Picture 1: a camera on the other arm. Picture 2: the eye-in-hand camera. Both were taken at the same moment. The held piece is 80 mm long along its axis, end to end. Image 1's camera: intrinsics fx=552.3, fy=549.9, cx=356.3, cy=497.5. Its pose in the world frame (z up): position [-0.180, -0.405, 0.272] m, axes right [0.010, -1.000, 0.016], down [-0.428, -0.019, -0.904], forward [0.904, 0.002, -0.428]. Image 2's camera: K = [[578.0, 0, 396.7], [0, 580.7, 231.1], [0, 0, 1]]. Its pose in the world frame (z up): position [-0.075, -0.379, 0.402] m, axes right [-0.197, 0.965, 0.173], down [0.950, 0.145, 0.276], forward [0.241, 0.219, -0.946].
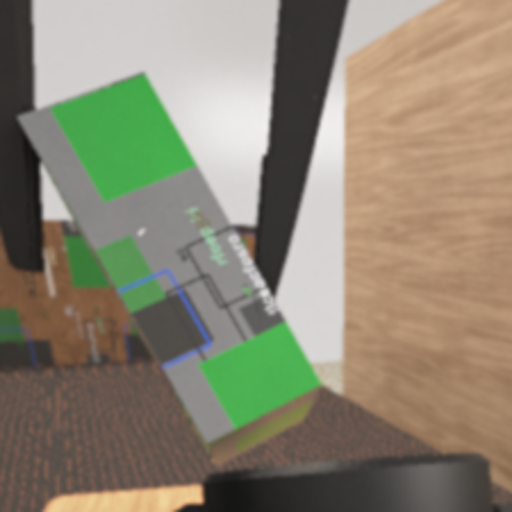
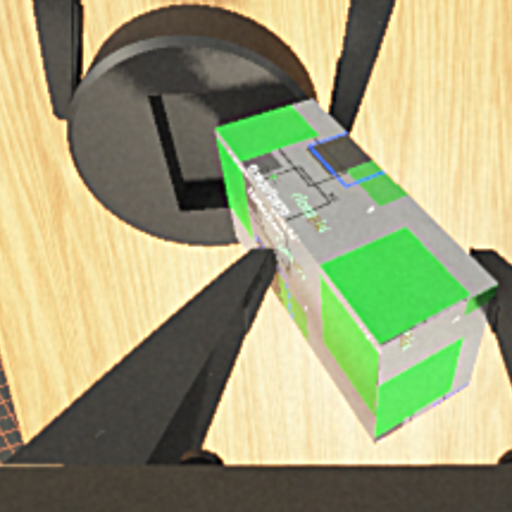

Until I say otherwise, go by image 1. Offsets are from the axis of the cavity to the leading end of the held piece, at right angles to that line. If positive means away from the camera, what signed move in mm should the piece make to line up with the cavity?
+1.8 mm

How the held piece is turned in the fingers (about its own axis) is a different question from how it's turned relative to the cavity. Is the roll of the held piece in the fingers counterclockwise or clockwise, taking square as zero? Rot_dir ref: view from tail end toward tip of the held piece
Clockwise

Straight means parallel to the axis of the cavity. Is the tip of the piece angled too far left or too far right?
Too far right

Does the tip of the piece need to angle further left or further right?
Further left
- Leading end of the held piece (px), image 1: (263, 430)
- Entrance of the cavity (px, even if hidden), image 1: (331, 465)
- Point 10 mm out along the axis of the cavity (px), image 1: (328, 428)
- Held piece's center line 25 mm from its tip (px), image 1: (214, 346)
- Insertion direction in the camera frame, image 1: [0.08, 1.00, 0.03]
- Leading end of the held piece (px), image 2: (272, 170)
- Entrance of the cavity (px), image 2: (215, 154)
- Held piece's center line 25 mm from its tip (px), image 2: (312, 220)
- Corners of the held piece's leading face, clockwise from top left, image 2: (214, 128), (312, 98), (318, 203), (235, 236)
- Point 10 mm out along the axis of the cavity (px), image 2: (213, 173)
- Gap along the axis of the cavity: 10.5 mm
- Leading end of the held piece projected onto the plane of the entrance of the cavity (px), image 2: (272, 151)
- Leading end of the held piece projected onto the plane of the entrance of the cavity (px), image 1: (266, 470)
